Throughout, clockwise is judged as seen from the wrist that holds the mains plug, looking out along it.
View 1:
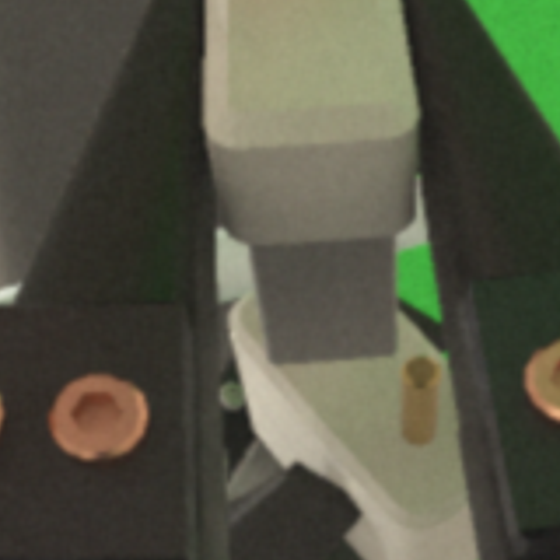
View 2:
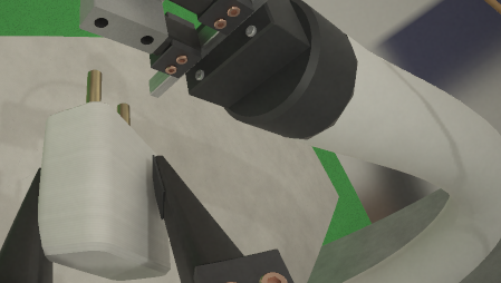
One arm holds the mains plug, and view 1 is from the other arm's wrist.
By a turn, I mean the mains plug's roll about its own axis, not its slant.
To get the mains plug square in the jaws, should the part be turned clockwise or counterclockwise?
Clockwise
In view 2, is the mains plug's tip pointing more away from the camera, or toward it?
Away
